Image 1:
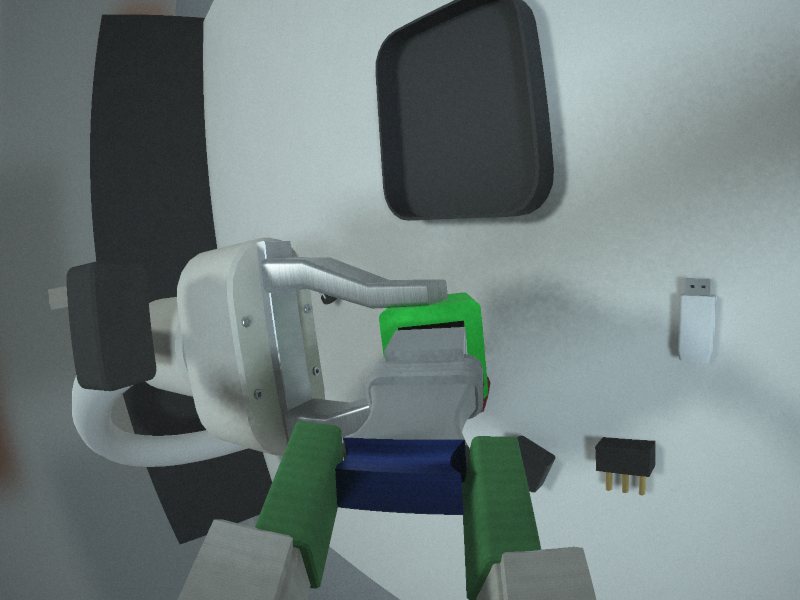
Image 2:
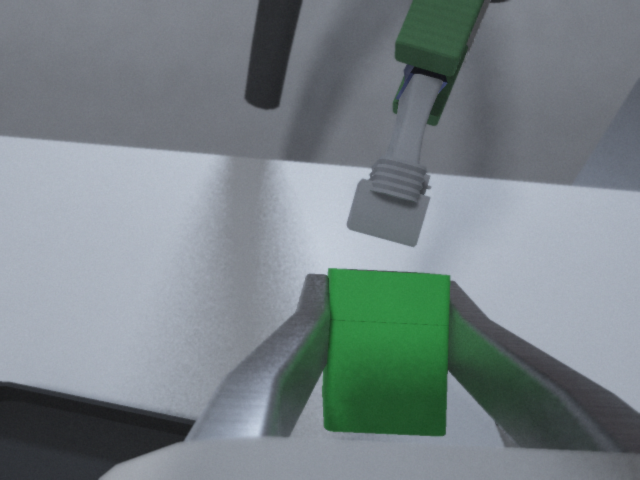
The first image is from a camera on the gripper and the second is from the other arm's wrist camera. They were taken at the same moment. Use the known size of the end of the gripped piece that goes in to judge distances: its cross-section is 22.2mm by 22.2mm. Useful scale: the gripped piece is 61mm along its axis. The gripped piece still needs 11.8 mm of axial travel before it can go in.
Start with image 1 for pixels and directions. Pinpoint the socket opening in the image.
[434, 356]
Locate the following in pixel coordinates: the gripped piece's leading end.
[433, 358]
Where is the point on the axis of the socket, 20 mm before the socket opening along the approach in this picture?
[434, 371]
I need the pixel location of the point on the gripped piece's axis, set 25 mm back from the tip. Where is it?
[422, 399]
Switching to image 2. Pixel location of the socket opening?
[381, 271]
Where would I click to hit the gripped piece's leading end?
[377, 236]
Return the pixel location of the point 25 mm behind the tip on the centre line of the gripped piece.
[397, 166]
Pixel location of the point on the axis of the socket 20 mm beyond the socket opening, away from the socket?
[384, 213]
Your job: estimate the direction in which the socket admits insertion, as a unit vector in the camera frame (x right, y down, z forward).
[-0.05, 1.00, -0.06]
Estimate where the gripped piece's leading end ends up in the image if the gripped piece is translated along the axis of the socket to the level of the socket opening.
[376, 270]
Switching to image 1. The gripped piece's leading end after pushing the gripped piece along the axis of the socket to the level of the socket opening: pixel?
[433, 351]
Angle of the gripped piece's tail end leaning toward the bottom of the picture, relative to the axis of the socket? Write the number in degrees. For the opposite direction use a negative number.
13
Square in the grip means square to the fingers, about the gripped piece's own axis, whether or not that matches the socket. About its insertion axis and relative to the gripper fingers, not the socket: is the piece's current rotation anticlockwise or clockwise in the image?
anticlockwise
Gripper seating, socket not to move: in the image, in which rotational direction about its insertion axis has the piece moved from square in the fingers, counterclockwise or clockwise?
Counterclockwise
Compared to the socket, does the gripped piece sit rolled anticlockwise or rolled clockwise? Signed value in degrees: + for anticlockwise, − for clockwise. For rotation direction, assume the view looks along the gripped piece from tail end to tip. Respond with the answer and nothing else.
-1
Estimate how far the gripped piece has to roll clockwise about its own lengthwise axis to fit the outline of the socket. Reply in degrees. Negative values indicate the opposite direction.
-1
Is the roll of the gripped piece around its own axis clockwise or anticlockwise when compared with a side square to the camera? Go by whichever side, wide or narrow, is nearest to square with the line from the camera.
Anticlockwise
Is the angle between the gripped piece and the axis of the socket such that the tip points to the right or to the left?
Right
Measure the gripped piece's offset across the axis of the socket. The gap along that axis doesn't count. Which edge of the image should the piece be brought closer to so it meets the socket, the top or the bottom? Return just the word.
bottom
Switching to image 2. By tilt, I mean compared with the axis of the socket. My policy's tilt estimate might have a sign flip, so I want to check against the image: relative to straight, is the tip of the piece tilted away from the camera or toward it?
The tip is tilted away from the camera.
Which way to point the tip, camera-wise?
Toward the camera.
